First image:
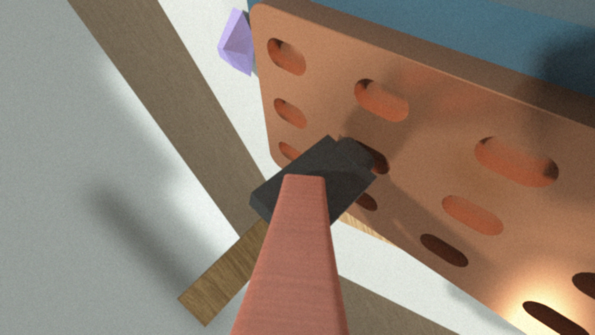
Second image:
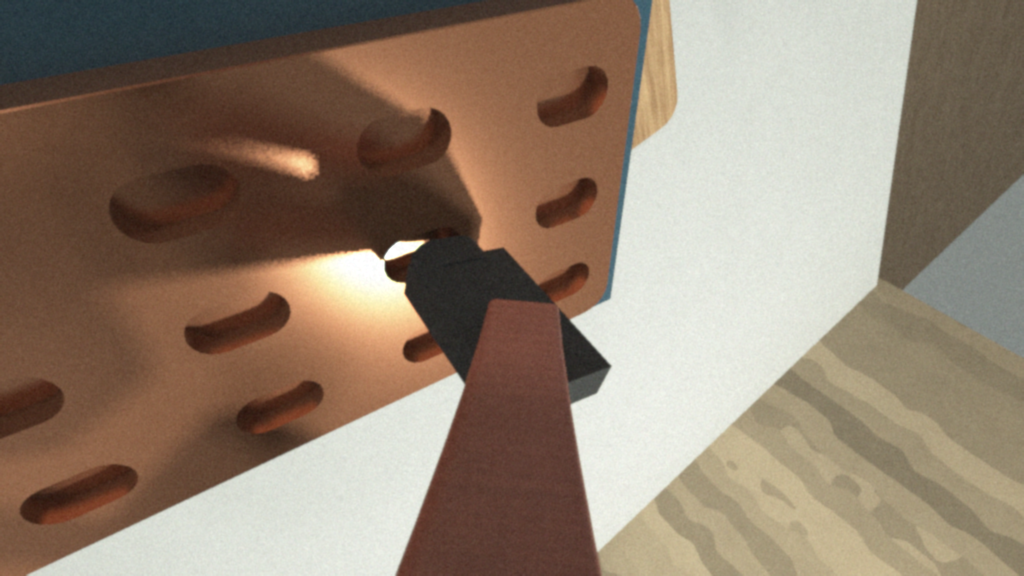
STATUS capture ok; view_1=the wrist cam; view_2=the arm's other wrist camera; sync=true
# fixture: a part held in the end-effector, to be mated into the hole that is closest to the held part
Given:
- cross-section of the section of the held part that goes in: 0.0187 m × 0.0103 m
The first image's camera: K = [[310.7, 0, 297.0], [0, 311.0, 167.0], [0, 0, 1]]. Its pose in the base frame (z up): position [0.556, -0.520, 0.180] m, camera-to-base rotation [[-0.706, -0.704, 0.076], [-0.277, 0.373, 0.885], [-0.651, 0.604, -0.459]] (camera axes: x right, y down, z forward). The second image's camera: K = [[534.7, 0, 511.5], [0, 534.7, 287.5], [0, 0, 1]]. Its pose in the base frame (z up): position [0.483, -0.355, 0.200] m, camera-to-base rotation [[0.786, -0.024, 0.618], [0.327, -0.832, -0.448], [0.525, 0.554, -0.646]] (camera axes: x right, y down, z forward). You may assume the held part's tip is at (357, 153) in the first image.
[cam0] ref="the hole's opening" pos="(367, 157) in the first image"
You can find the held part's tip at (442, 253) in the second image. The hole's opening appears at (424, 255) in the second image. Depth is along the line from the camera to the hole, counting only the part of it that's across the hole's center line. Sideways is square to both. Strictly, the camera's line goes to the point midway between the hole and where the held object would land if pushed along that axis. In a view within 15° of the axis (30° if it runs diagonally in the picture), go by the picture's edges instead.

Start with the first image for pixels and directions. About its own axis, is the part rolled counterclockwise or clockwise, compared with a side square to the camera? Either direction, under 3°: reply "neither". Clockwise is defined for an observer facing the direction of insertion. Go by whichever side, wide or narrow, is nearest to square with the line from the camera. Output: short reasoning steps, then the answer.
Across its tip, its midline runs from (341, 139) to (372, 166)
Square to the camera, that would run from (343, 137) to (371, 168)
So it's rolled about 10° counterclockwise
Answer: Counterclockwise

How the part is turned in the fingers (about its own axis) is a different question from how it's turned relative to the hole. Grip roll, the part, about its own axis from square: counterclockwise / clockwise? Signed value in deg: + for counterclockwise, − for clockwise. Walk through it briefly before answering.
Across its tip, its midline runs from (341, 139) to (372, 166)
Square in the fingers, that would run from (340, 143) to (374, 163)
So it's rolled about 15° clockwise
Answer: -15

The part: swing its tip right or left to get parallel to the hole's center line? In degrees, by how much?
Left, 3°

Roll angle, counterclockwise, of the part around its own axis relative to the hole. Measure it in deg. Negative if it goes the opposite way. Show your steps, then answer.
Across its tip, its midline runs from (341, 139) to (372, 166)
Matched to the hole, that would run from (340, 143) to (374, 163)
So it's rolled about 15° clockwise
Answer: -15

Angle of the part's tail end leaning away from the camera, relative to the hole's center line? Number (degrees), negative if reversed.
-5

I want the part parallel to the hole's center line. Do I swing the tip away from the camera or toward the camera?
Toward
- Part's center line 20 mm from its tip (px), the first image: (328, 178)
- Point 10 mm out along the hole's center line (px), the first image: (353, 171)
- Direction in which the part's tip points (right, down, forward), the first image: [0.67, -0.52, 0.53]
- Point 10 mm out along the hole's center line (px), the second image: (442, 277)
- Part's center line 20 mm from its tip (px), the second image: (483, 305)
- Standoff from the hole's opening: 1.2 mm
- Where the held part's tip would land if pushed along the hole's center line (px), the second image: (440, 251)
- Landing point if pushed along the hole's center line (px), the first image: (358, 151)
